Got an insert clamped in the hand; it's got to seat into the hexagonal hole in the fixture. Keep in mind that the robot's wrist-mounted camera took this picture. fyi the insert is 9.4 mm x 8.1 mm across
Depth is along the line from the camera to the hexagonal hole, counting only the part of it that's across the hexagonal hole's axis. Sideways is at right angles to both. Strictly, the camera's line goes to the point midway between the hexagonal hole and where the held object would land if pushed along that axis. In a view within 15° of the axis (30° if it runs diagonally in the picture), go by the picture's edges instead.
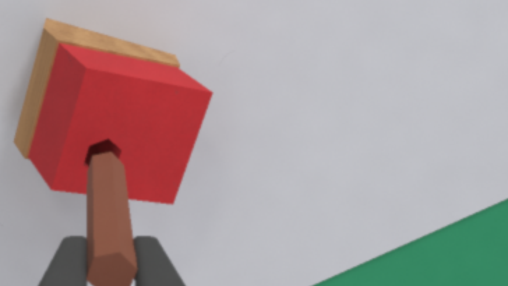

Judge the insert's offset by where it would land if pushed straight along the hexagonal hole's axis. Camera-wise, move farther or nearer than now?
Farther
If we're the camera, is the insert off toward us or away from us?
toward us
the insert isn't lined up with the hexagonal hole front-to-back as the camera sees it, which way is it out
forward, toward the camera
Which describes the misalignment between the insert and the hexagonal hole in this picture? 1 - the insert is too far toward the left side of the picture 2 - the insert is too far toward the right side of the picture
1
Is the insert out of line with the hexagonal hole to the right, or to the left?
left
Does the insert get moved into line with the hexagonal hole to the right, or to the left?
right
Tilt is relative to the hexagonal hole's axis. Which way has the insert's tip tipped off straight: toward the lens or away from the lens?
Away from the lens, by 18°.
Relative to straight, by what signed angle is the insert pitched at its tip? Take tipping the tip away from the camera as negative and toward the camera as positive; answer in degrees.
-18°
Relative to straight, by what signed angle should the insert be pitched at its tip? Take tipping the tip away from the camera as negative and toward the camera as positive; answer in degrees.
+18°
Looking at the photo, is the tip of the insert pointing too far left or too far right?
It's pointing too far right.
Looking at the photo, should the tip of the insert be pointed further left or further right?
It should be pointed further left.
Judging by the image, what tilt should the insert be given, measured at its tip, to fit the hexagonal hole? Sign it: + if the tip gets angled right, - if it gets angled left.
-11°
